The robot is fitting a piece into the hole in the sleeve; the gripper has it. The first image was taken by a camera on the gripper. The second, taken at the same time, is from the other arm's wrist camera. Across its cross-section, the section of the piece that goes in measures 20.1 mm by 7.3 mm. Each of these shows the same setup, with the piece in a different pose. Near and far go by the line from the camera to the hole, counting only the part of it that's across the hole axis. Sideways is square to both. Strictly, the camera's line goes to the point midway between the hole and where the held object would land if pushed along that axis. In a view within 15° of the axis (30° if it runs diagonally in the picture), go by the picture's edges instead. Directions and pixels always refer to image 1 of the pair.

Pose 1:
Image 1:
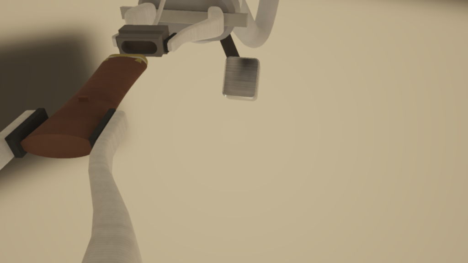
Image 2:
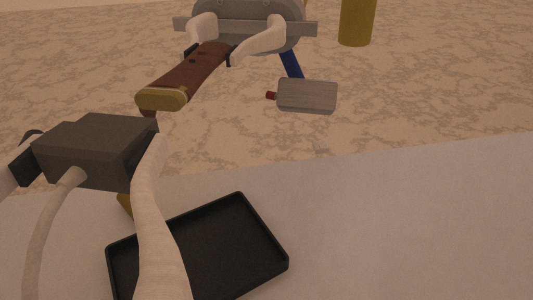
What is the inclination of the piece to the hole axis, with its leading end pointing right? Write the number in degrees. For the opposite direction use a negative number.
0

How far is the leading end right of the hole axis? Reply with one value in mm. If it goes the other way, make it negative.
0

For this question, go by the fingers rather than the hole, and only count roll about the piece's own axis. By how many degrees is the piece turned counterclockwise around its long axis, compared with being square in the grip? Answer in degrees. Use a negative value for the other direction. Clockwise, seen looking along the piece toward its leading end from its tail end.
0
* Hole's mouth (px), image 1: (139, 47)

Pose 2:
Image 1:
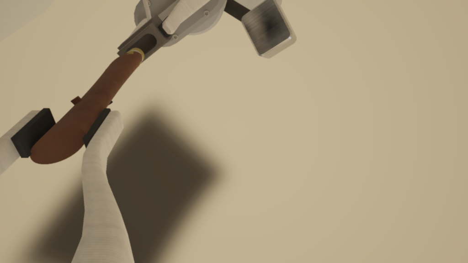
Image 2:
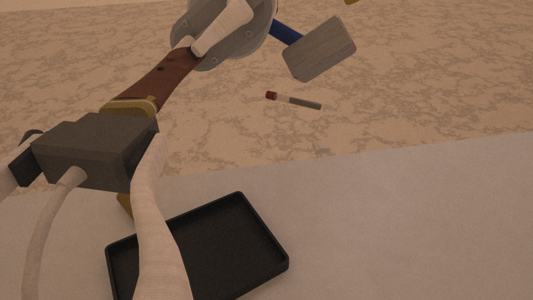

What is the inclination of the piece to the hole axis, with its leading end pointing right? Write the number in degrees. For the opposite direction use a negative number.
4

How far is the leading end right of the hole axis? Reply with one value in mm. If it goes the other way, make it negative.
-5

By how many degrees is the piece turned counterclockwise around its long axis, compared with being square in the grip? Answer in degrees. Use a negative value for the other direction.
32
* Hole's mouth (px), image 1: (140, 48)

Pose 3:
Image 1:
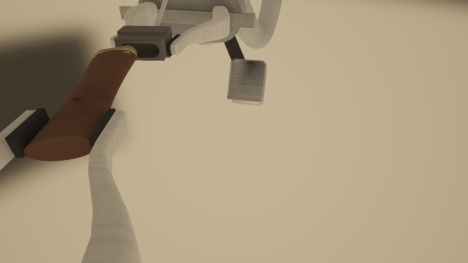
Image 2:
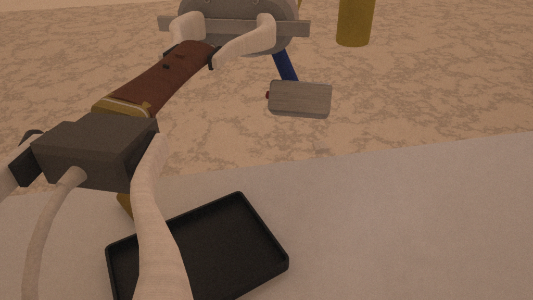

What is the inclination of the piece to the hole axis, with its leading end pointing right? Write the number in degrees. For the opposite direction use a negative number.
-4

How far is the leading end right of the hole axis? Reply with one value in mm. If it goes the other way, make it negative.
-9

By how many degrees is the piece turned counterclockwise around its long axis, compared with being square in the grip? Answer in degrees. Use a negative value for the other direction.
8
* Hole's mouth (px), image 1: (139, 50)

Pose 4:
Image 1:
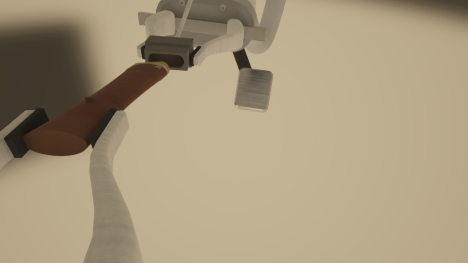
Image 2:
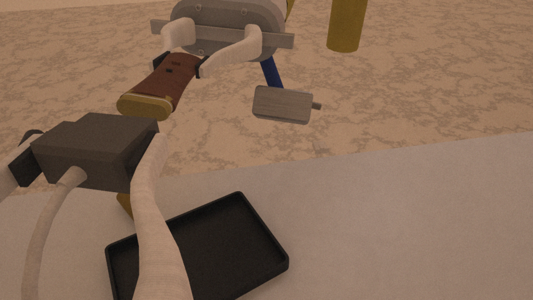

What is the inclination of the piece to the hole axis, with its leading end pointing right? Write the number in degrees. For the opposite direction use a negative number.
11

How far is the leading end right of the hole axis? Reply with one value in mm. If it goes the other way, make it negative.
-4

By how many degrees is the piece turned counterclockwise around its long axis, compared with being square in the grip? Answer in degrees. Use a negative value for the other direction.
7
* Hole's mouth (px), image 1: (166, 60)
